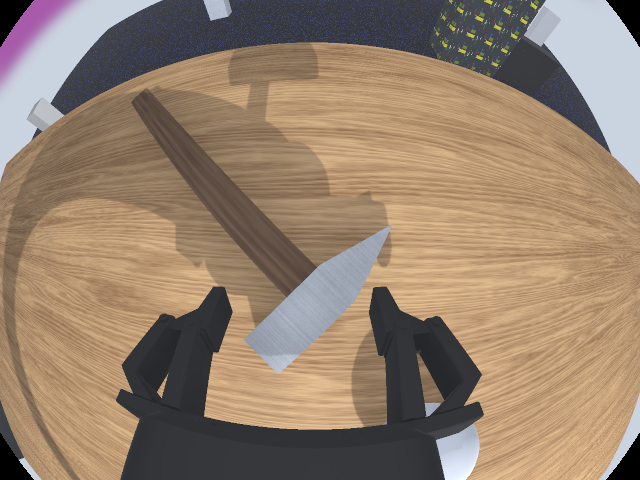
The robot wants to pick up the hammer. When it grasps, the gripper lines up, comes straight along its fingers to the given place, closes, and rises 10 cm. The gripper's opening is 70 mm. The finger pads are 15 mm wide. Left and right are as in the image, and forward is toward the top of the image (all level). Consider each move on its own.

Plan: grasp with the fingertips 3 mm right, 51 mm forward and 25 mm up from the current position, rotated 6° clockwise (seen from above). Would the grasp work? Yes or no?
No

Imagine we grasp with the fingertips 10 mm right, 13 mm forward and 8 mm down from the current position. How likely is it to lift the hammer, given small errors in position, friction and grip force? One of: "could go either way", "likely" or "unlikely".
unlikely

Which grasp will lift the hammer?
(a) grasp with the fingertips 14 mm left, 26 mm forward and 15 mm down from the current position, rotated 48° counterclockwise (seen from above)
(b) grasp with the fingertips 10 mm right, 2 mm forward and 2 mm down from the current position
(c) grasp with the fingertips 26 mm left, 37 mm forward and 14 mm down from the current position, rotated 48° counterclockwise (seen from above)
(c)
